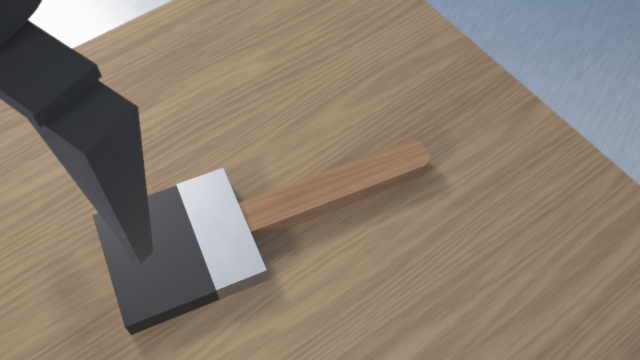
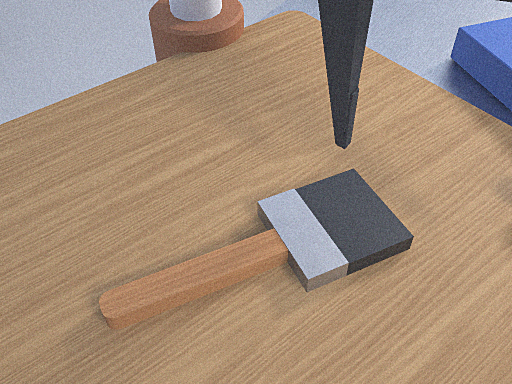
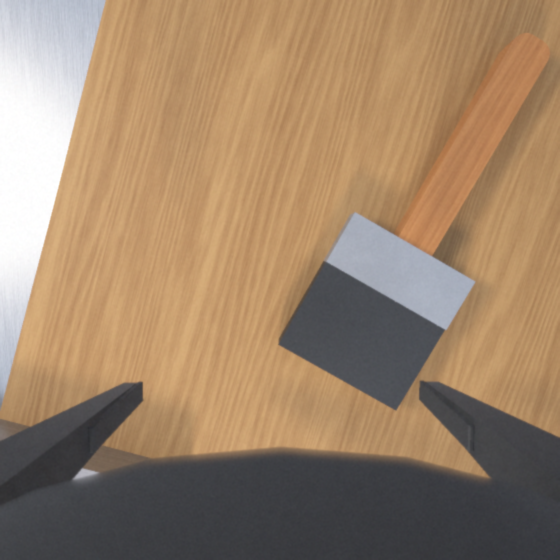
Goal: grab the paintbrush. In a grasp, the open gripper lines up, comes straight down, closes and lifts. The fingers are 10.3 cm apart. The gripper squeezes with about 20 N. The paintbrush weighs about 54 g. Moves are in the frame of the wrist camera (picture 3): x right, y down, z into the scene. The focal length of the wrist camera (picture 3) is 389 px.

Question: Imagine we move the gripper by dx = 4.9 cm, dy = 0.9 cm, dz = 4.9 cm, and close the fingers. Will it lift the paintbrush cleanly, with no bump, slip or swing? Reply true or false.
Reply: false

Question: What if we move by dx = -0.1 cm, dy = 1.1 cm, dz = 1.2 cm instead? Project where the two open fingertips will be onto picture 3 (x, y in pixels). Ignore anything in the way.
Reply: (152, 408) and (406, 407)

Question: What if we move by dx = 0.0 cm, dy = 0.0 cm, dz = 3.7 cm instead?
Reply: (171, 368) and (390, 367)

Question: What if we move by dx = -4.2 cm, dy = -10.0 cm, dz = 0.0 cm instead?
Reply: (32, 123) and (307, 122)
